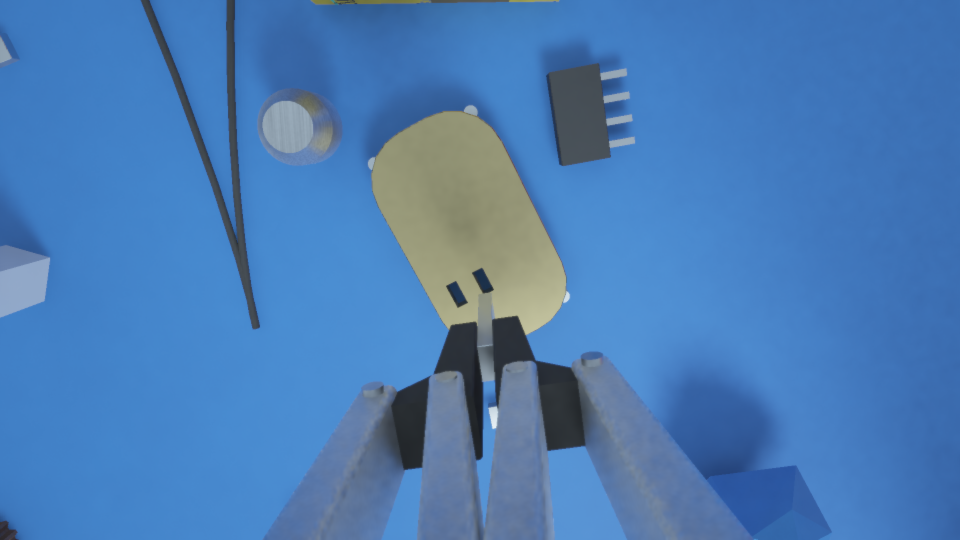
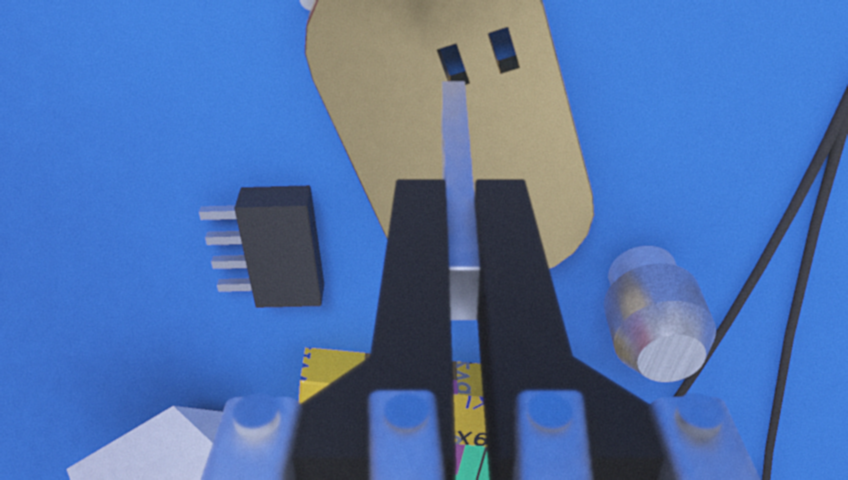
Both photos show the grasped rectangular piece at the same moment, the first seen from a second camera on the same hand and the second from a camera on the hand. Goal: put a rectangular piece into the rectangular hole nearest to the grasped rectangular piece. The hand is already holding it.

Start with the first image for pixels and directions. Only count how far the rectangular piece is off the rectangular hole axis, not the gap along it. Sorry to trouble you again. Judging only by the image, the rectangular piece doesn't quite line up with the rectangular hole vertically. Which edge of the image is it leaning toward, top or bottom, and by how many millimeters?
Bottom, 3.2 mm
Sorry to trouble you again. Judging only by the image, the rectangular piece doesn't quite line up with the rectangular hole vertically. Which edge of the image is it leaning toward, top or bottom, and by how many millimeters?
Bottom, 3.2 mm
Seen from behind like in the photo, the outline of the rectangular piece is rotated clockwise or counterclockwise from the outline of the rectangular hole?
clockwise
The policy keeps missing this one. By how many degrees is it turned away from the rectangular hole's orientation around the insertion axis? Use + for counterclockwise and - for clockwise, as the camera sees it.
-19°
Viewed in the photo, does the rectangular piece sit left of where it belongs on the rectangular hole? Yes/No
No
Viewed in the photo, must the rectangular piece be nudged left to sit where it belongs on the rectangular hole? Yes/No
Yes
